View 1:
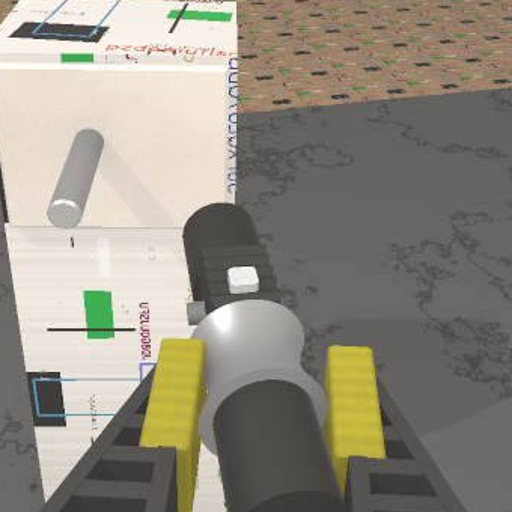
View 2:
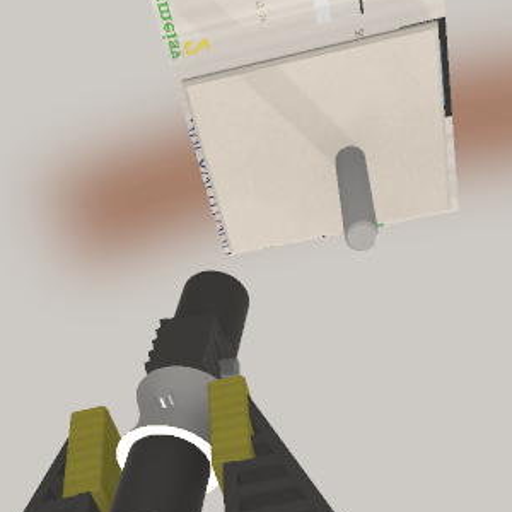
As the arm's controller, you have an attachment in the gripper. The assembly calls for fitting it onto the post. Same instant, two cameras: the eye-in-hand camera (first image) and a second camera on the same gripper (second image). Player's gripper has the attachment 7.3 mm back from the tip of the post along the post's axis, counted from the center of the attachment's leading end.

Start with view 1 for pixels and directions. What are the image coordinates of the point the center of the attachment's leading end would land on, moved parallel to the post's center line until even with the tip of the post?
[219, 208]
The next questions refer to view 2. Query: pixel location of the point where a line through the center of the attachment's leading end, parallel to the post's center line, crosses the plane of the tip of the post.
[217, 273]
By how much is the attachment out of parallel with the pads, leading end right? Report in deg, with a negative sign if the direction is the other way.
13
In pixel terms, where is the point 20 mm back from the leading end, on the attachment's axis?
[194, 373]
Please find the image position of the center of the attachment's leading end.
[216, 297]
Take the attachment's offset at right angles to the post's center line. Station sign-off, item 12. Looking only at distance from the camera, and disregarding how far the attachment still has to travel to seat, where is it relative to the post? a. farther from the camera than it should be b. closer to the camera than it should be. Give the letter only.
a
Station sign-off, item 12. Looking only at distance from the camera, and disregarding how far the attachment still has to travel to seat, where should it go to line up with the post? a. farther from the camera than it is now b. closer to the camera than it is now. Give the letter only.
b
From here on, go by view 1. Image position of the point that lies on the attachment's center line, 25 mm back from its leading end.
[243, 334]
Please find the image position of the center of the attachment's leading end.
[218, 232]
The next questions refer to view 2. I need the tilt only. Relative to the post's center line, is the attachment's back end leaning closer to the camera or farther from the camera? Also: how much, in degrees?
1 deg farther
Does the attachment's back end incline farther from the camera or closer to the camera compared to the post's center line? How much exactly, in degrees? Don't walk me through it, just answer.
1 deg farther
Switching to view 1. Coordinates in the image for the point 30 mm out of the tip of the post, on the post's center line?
[23, 333]
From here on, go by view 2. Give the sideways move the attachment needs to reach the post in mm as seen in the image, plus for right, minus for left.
+26.4 mm
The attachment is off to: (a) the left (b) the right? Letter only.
a
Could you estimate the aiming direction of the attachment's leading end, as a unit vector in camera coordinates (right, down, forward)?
[0.15, -0.74, 0.65]
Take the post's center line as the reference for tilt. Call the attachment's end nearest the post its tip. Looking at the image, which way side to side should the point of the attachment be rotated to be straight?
Left
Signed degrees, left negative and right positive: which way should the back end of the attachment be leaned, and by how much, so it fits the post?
+9°
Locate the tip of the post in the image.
[362, 237]
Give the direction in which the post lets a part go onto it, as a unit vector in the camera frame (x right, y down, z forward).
[0.00, -0.73, 0.68]
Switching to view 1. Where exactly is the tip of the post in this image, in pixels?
[64, 215]
